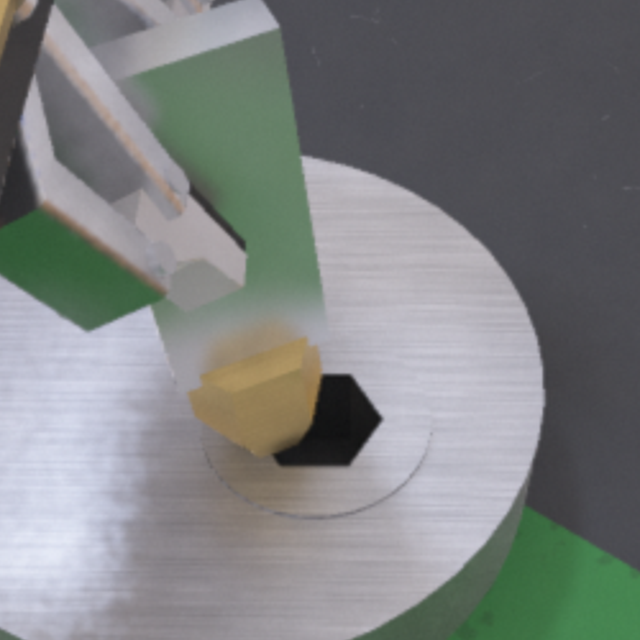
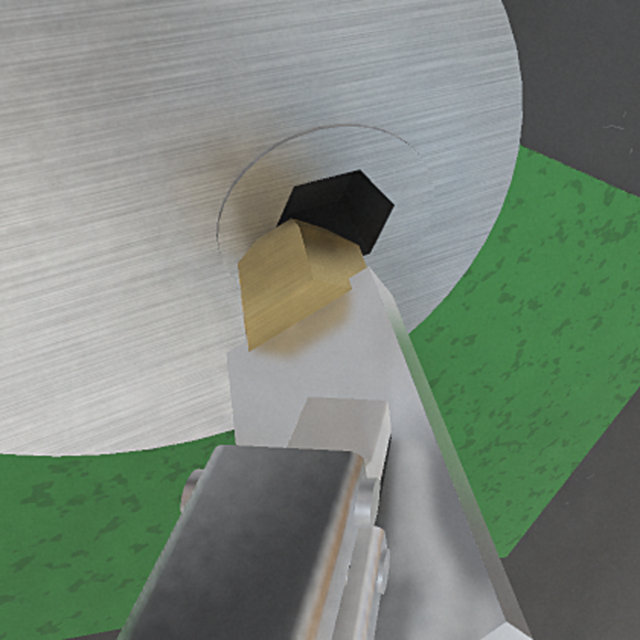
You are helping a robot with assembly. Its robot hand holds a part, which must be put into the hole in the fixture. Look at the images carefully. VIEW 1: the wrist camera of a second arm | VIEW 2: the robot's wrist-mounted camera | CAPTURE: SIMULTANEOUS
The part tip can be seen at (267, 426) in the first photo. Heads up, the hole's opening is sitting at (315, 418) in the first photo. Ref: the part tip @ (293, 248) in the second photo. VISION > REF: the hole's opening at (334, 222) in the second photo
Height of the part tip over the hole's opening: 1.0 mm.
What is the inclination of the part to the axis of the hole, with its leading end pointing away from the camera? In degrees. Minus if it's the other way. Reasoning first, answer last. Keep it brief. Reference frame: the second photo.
Leading end at (293, 248)
50 mm back along its center line: (342, 440)
If it were straight, that would be at (371, 433)
The difference has a component of 7.1 px towards the camera
At about 3.62 px/mm, that's 7.1 / 3.62 = 2.0 mm
Its tail end leans asin(2.0 / 50) = 2° that way, so its leading end points away from the camera
Answer: +2

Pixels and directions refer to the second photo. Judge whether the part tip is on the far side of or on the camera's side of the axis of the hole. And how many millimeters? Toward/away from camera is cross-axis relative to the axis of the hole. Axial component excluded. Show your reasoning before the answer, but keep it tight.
The second photo: leading end at (293, 248), hole at (334, 222)
The first photo: leading end at (267, 426), hole at (315, 418)
Let g be the gap along the axis, d the offset away from the second photo's camera, and s the offset to the right in the second photo
s ≈ -10.0 mm
In the second photo it looks 1.0 mm out along the axis: 0.63 g + 0.77 d + 0.04 s = 1.0
In the first photo it looks -1.2 mm out along the axis: 0.61 g - 0.79 d + 0.09 s = -1.2
Solving: g = 0.9 mm, d = 1.1 mm
Answer: Far side, 1.1 mm

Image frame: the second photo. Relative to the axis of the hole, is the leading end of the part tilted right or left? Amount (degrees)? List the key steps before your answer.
Leading end at (293, 248)
50 mm back along its center line: (342, 440)
If it were straight, that would be at (371, 433)
The difference has a component of 29.3 px left
At about 6.79 px/mm, that's 29.3 / 6.79 = 4.3 mm
Its tail end leans asin(4.3 / 50) = 5° that way, so its leading end points right
Answer: Right, 5 deg

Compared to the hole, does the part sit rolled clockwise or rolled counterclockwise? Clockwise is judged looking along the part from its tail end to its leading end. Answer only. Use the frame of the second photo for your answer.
Counterclockwise
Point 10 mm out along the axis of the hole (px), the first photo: (314, 387)
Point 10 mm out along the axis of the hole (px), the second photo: (349, 249)
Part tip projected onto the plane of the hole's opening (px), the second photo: (292, 245)
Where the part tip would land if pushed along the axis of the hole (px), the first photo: (267, 429)

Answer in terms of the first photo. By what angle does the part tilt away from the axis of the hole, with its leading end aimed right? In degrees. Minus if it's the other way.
+5

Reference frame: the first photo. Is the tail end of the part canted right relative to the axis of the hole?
No
